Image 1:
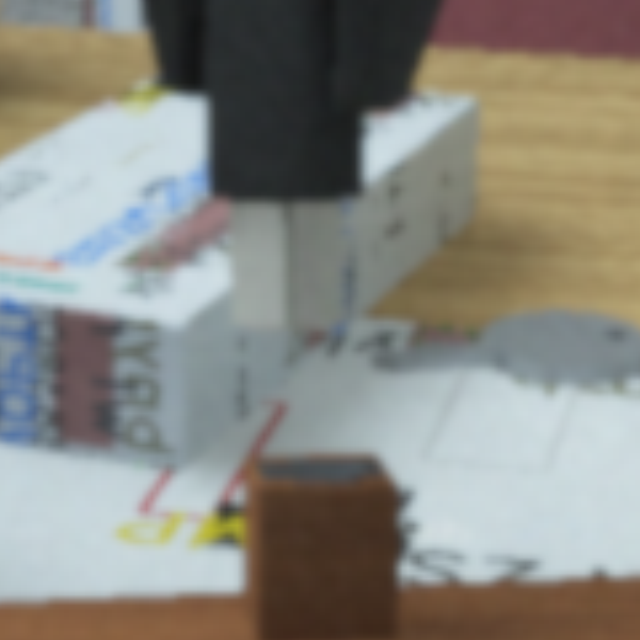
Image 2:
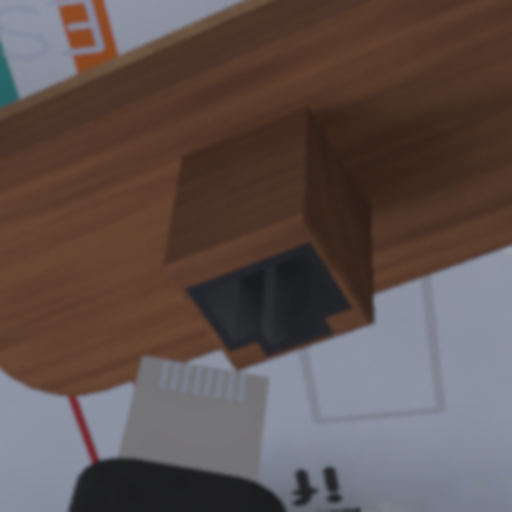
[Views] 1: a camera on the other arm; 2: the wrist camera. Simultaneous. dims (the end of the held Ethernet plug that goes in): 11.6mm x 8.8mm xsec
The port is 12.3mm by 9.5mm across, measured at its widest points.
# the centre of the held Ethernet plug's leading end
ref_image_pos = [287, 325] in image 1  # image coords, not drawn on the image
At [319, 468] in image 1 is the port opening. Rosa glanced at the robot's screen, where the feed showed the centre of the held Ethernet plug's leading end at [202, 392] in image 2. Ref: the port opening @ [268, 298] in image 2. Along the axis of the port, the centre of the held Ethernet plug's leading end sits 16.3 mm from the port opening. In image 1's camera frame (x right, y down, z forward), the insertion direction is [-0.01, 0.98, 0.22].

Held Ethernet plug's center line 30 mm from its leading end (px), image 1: [285, 70]
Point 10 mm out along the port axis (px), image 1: [319, 386]
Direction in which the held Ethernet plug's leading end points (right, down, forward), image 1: [0.00, 0.99, 0.15]
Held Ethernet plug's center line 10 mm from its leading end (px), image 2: [187, 477]
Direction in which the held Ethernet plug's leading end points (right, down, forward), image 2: [0.13, -0.38, 0.92]
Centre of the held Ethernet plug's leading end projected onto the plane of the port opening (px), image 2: [217, 270]
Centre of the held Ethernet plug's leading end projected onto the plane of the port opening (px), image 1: [287, 459]
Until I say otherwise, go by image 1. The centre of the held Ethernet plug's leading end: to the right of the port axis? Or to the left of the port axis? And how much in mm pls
Left, 4 mm
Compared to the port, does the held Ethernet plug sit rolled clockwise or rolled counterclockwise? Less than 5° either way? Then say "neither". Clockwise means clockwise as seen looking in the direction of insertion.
Clockwise
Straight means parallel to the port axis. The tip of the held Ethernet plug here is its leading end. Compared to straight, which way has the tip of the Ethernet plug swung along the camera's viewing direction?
Toward the camera
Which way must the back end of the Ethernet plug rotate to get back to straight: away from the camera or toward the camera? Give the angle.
Toward the camera, 4°
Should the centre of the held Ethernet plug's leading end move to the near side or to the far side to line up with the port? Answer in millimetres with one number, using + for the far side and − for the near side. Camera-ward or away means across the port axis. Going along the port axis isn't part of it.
-5
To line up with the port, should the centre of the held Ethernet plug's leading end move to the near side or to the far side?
Near side
